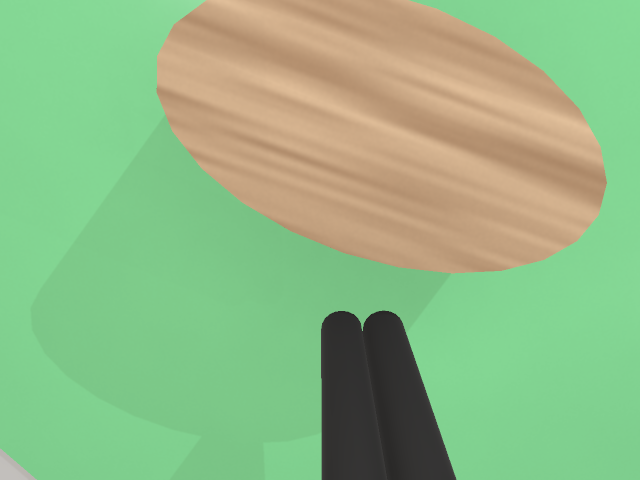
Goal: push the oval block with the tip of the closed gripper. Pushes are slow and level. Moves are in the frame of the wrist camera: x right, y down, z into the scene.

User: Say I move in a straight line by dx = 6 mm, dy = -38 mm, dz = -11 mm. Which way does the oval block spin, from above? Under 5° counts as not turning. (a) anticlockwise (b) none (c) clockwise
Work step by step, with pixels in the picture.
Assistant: The push goes from (361, 361) to (397, 168).
In the picture, it goes mostly up.
The center of mass is at (376, 130). Projected to the push's height, it's at (381, 134).
The push's line passes right of the center of mass.
Pushing up, right of the center of mass, turns it counterclockwise.
Answer: a

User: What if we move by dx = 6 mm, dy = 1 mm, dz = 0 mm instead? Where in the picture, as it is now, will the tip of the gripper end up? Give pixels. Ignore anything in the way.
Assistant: (392, 367)
